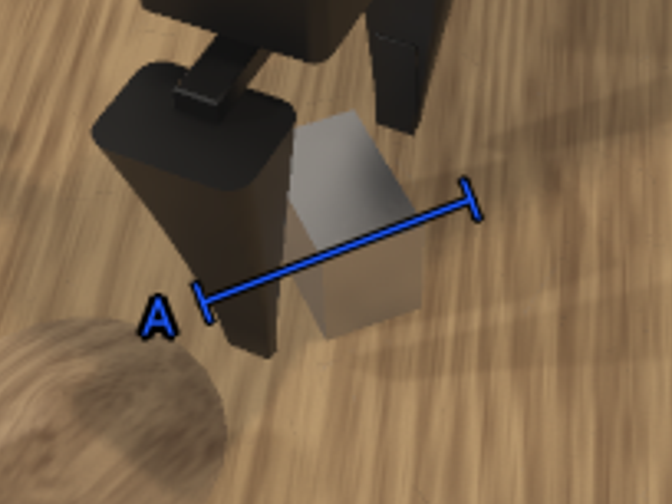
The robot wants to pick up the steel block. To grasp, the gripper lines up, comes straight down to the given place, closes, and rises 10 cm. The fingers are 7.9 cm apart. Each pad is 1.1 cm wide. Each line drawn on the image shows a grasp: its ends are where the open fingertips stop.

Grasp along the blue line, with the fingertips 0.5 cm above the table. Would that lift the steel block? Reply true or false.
true
